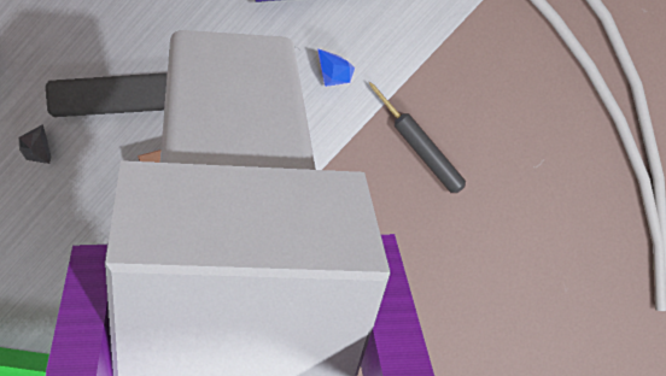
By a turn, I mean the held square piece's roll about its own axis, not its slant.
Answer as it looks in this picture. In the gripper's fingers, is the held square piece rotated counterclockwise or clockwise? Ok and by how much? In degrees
Clockwise, 6 degrees
